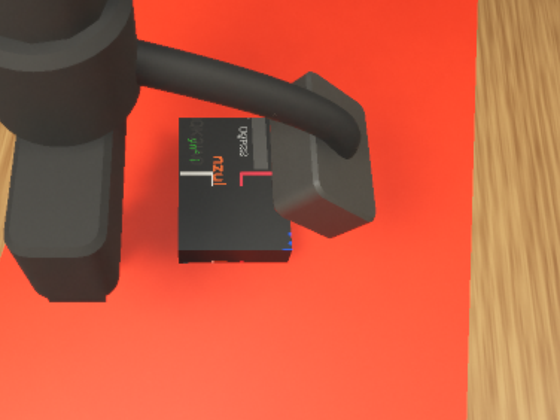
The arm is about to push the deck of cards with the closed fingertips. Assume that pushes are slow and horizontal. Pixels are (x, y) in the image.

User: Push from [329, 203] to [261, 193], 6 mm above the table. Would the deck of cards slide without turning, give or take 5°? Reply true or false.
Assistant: true
